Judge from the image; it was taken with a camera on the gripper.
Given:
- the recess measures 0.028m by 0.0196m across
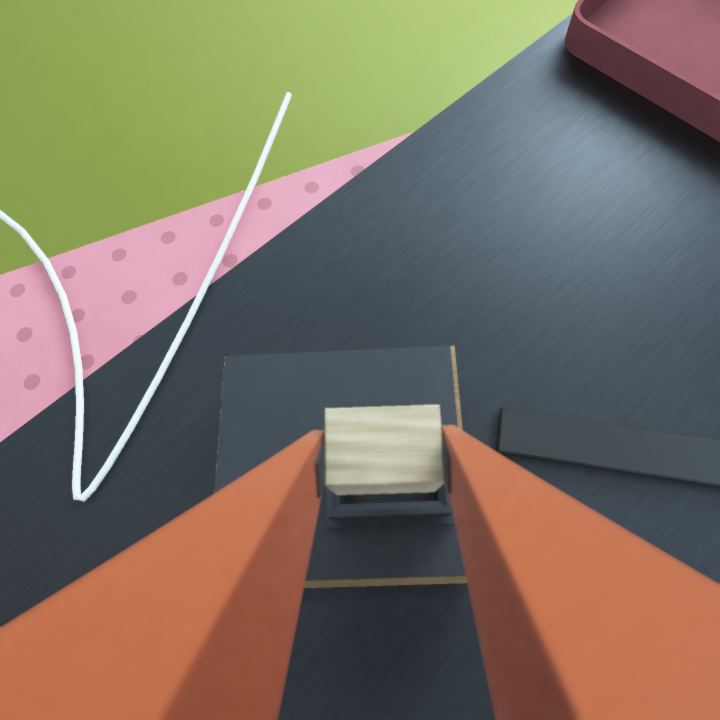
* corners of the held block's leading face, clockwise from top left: [336, 431], [430, 428], [434, 492], [337, 495]
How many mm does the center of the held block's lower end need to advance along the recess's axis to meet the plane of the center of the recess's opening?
Can't tell exactly from nearly end-on: about 2 to 18 mm. A look from the side would settle it.
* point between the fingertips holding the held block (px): [383, 442]
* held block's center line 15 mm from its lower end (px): [383, 452]
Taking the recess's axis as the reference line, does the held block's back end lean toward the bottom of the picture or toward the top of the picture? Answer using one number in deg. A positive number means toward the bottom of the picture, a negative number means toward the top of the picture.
2
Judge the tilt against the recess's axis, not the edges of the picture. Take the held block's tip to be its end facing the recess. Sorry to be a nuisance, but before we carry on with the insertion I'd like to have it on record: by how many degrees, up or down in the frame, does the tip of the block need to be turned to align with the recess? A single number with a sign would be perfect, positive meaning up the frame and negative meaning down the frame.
-2°
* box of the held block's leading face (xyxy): [336, 428, 434, 495]
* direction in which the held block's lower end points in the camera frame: [0.03, 0.32, 0.95]
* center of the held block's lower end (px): [384, 461]
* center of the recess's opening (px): [387, 466]
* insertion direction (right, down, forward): [0.05, 0.36, 0.93]
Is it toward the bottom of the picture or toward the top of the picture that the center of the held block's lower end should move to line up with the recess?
up
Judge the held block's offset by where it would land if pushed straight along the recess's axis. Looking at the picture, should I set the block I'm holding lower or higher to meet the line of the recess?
higher
